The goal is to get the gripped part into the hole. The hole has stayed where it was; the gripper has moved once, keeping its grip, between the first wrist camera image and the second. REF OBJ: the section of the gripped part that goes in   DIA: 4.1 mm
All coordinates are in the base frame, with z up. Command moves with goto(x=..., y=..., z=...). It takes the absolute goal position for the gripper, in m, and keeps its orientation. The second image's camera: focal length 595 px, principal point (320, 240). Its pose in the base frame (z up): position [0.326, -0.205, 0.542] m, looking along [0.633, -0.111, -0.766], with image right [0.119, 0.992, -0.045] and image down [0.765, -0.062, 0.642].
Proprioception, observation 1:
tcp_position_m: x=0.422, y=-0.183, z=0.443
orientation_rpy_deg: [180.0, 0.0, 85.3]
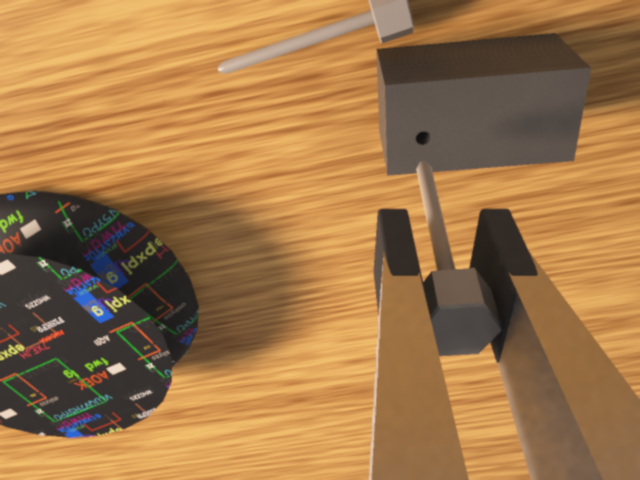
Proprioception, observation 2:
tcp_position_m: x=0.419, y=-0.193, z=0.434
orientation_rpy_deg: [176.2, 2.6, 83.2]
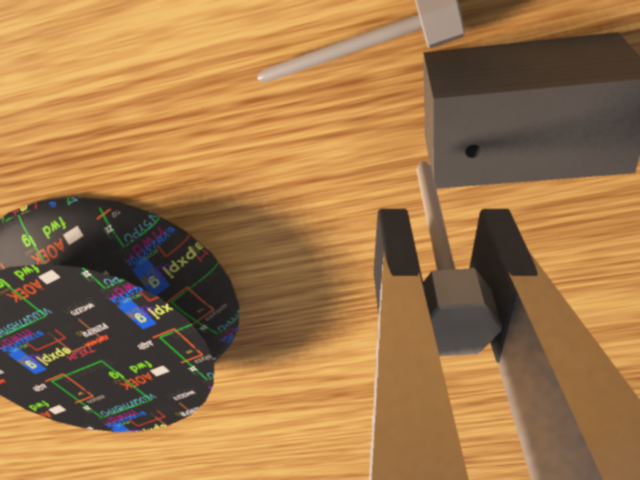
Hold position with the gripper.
goto(x=0.419, y=-0.193, z=0.434)
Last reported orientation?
[176.2, 2.6, 83.2]
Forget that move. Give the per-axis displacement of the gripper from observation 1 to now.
x=-0.003, y=-0.010, z=-0.009
